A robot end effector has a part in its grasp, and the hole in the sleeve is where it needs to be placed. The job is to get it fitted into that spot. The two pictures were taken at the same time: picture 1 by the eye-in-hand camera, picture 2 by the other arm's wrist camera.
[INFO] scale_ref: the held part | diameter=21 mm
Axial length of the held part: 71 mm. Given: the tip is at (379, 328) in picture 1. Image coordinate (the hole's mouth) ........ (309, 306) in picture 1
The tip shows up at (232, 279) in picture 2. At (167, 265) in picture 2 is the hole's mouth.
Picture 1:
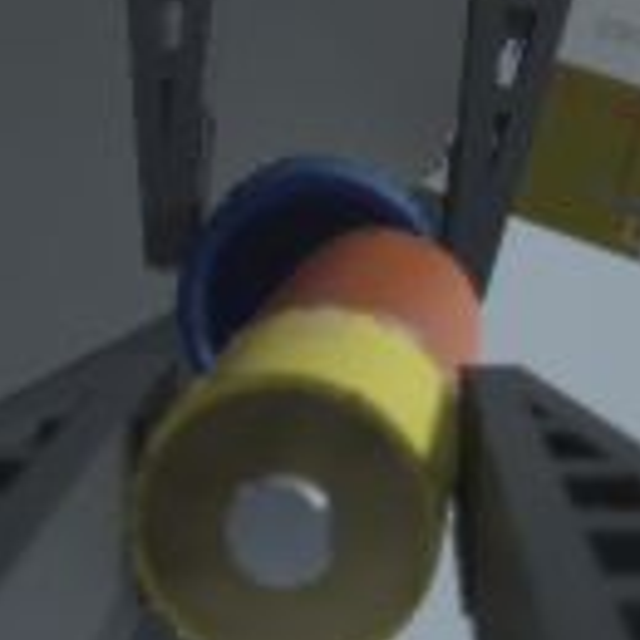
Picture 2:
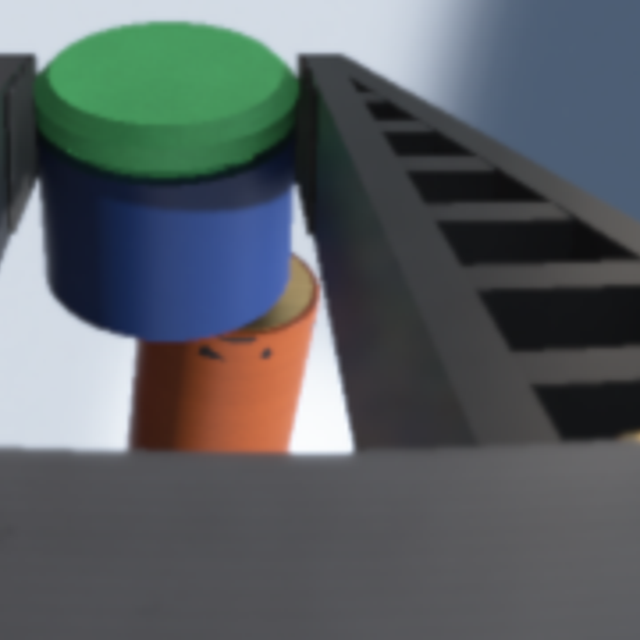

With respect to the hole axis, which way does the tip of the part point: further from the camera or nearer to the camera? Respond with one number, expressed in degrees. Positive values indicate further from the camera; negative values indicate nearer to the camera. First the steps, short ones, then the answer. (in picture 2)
Tip at (232, 279)
20 mm back along its center line: (213, 407)
If it were straight, that would be at (228, 408)
The difference has a component of 0.7 px further from the camera
At about 5.19 px/mm, that's 0.7 / 5.19 = 0.1 mm
Its rear end leans asin(0.1 / 20) = 0° that way
Final answer: 0

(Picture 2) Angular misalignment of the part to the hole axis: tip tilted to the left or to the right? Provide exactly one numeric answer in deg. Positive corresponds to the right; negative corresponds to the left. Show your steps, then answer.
Tip at (232, 279)
20 mm back along its center line: (213, 407)
If it were straight, that would be at (228, 408)
The difference has a component of 14.5 px to the left
At about 7.99 px/mm, that's 14.5 / 7.99 = 1.8 mm
Its rear end leans asin(1.8 / 20) = 5° that way, so its tip points to the right
Final answer: 5

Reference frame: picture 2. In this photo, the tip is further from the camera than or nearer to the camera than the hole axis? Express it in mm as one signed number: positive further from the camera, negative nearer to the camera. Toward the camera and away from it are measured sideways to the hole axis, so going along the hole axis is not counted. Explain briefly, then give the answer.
Tip at (232, 279), hole at (167, 265)
Gap along the axis ≈ 2.6 mm
Pushed straight in, it lands at (232, 261)
Its miss has a component of 5.0 px further from the camera
Scale that way ≈ 4.93 px/mm
Offset = 5.0 / 4.93 = 1.0 mm
Final answer: 1.0

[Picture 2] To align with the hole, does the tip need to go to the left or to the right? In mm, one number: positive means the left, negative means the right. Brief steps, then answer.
Tip at (232, 279), hole at (167, 265)
Gap along the axis ≈ 2.6 mm
Pushed straight in, it lands at (232, 261)
Its miss has a component of 64.9 px to the right
Scale that way ≈ 8.69 px/mm
Offset = 64.9 / 8.69 = 7.5 mm
Final answer: 7.5
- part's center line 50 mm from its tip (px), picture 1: (319, 450)
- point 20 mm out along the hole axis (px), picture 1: (301, 344)
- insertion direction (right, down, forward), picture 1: [0.05, -0.19, 0.98]
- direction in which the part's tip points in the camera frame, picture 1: [0.14, -0.18, 0.97]
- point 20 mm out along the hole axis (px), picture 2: (168, 397)
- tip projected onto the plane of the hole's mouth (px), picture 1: (379, 324)

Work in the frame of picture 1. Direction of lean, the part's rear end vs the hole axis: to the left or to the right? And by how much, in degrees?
left, 5°

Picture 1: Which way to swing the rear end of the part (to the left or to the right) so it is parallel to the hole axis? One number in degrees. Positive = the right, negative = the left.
5

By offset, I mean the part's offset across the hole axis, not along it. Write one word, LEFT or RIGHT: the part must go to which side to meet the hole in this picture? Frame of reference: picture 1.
LEFT

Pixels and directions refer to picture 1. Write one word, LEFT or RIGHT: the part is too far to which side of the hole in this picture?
RIGHT
